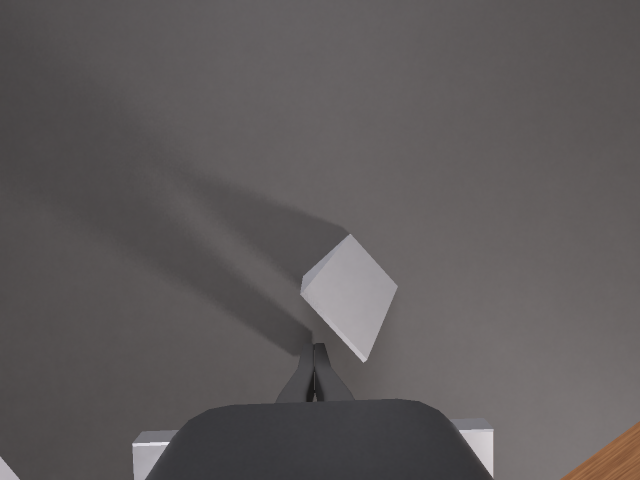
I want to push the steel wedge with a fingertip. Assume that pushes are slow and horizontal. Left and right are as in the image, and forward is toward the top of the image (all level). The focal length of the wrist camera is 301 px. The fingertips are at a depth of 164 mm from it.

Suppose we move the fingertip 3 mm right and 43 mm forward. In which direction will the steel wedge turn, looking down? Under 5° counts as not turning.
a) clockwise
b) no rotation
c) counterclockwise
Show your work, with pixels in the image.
The push goes from (314, 355) to (318, 277).
In the image, it goes mostly up.
The center of mass is at (346, 293). Projected to the push's height, it's at (344, 288).
The push's line passes left of the center of mass.
Pushing up, left of the center of mass, turns it clockwise.
Answer: a

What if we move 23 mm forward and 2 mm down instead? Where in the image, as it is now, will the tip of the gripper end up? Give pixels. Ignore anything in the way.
(314, 313)

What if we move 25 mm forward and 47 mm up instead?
(315, 343)
